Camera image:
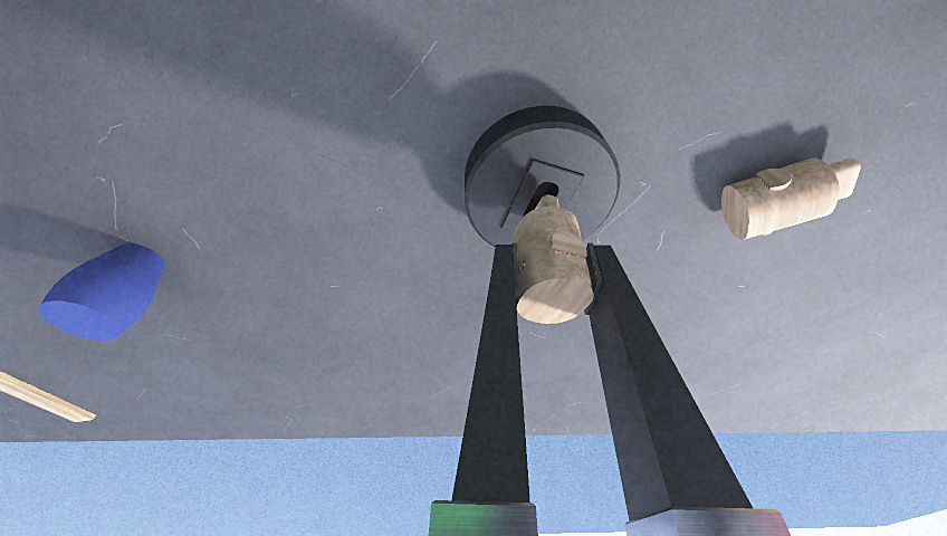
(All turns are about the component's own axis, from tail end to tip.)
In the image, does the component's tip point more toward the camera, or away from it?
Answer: Away
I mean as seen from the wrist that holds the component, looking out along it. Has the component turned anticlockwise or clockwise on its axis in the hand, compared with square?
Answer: Clockwise
